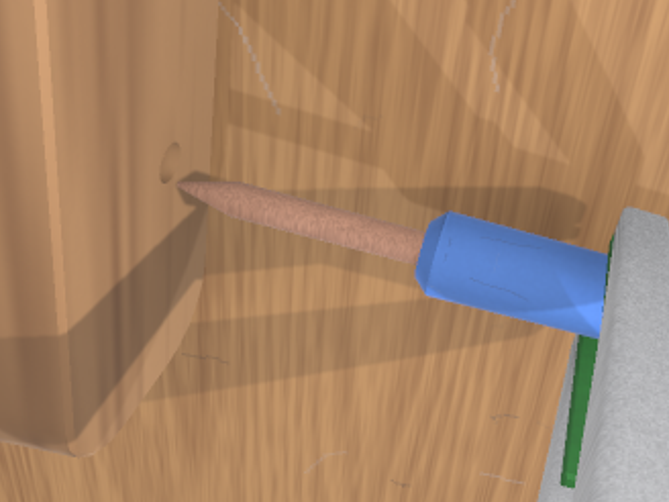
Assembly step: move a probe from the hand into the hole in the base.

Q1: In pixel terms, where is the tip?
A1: (178, 184)

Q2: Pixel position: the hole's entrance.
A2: (170, 162)

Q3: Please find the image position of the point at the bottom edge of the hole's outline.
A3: (163, 183)

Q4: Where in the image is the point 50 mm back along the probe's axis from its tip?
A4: (559, 285)

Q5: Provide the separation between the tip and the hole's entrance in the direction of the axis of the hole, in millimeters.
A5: 0.2 mm

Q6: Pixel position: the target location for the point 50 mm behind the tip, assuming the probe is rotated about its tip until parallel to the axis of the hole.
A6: (559, 288)

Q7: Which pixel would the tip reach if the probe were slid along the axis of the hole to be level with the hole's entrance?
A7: (176, 183)

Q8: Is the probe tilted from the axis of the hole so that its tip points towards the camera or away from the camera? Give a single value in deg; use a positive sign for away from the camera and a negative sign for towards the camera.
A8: -1

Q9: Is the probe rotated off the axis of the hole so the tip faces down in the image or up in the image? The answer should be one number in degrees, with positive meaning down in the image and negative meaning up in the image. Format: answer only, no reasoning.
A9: 0

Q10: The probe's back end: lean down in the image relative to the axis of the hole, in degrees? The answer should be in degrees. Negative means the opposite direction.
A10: 0

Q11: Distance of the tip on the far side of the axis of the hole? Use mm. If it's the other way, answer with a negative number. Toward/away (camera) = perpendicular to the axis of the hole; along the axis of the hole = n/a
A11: 4.1

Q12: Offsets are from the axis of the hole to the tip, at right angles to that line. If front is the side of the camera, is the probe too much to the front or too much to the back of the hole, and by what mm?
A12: Too much to the back, 4.1 mm.

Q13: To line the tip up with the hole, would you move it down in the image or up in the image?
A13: up

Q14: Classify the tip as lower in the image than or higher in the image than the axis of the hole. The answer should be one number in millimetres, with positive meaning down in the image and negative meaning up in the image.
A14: 2.3

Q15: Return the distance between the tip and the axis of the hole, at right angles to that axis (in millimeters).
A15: 4.7 mm
